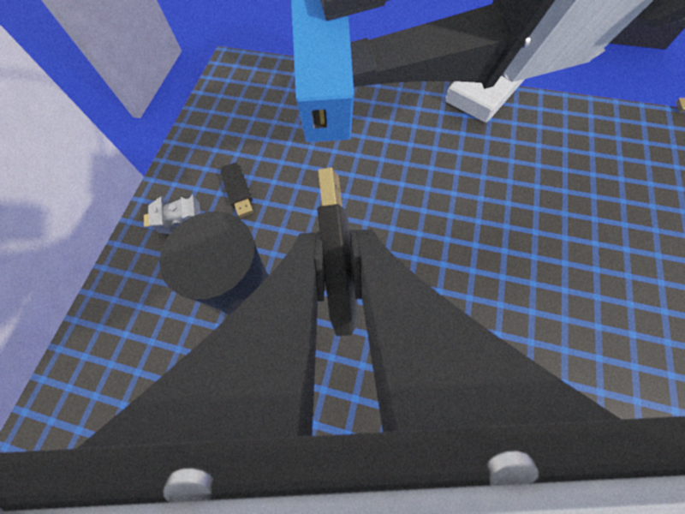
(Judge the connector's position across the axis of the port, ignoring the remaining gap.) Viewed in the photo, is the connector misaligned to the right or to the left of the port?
Right

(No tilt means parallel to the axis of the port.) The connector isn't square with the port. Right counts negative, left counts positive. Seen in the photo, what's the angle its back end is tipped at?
-3°

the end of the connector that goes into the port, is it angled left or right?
left

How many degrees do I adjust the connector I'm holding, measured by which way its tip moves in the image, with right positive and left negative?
3°

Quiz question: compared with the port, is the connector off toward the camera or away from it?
Toward it

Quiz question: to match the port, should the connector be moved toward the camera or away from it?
Away from it

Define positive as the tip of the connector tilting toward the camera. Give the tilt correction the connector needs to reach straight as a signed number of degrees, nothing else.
-5

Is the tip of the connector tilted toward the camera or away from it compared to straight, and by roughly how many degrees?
Toward the camera, 5°
